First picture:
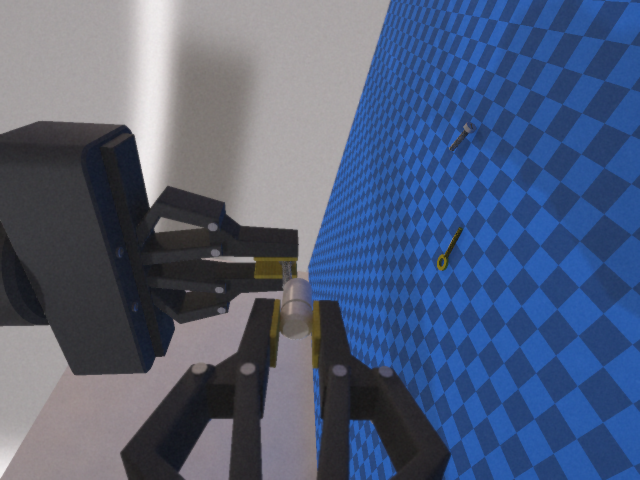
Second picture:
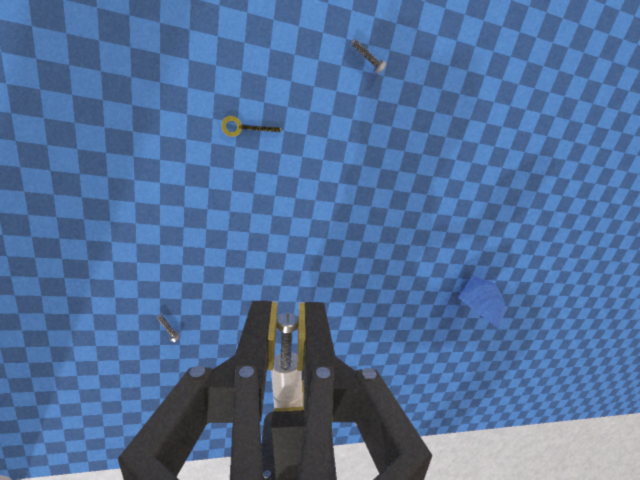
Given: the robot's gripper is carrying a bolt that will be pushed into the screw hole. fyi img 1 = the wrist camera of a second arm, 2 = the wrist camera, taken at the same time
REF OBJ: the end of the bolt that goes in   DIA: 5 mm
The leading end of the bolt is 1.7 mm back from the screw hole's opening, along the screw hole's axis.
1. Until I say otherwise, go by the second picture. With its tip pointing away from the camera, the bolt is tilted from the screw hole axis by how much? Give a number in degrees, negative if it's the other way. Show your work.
Tip at (285, 366)
20 mm back along its center line: (286, 332)
If it were straight, that would be at (283, 330)
The difference has a component of 2.1 px towards the camera
At about 1.41 px/mm, that's 2.1 / 1.41 = 1.5 mm
Its back end leans asin(1.5 / 20) = 4° that way, so its tip points away from the camera
So: 4
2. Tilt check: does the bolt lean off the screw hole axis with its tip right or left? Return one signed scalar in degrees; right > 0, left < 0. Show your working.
Tip at (285, 366)
20 mm back along its center line: (286, 332)
If it were straight, that would be at (283, 330)
The difference has a component of 3.8 px right
At about 2.31 px/mm, that's 3.8 / 2.31 = 1.6 mm
Its back end leans asin(1.6 / 20) = 5° that way, so its tip points left
So: -5
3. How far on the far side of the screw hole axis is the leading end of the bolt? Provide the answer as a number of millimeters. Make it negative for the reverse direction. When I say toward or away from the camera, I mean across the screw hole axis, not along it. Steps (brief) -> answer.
The second picture: tip at (285, 366), screw hole at (285, 361)
The first picture: tip at (287, 287), screw hole at (297, 289)
Let g be the gap along the axis, d the offset away from the second picture's camera, and s the offset to the right in the second picture
s ≈ -0.3 mm
In the second picture it looks -2.3 mm out along the axis: 0.75 g + 0.66 d = -2.3
In the first picture it looks -5.4 mm across the axis (right is positive): 1.0 d + 0.07 s = -5.4
Solving: g = 1.7 mm, d = -5.4 mm
So: -5.4
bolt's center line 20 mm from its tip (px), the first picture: (286, 264)
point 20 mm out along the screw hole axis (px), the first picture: (298, 269)
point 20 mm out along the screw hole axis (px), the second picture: (283, 326)
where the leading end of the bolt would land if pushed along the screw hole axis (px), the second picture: (285, 369)
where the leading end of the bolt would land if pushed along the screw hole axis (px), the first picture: (287, 288)
